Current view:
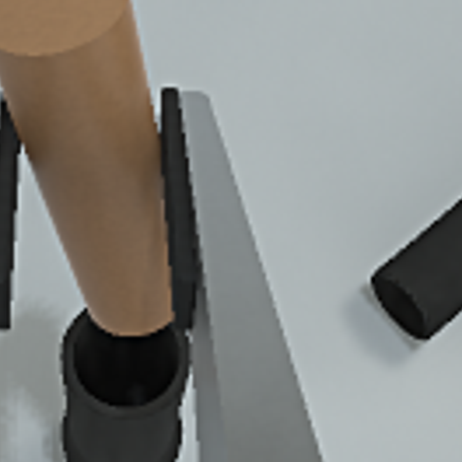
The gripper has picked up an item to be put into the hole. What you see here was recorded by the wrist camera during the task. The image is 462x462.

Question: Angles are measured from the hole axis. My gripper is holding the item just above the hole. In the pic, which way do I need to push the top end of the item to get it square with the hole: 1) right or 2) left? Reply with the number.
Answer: 1
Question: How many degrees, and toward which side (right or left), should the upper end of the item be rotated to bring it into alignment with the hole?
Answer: 10° to the right
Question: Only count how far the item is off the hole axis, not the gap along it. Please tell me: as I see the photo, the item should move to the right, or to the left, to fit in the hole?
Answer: To the left
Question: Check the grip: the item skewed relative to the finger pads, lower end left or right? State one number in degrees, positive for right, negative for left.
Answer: 12
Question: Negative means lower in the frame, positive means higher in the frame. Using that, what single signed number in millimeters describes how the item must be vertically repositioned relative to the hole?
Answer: -2.0 mm
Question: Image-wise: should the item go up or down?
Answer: Down
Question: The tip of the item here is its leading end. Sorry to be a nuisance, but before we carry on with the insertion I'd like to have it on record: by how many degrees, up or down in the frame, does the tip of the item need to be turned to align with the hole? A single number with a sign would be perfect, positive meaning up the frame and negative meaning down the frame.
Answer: +19°
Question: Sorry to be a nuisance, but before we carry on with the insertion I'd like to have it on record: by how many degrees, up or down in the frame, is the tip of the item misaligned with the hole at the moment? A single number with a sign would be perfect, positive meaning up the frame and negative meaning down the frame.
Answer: -19°
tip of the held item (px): (135, 294)
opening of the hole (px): (126, 355)
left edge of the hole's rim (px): (72, 356)
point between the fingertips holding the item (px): (90, 112)
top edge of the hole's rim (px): (125, 304)
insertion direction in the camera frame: [0.02, 0.47, 0.88]
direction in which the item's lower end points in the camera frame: [0.20, 0.72, 0.67]
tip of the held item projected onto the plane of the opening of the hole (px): (132, 340)
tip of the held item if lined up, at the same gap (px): (128, 311)
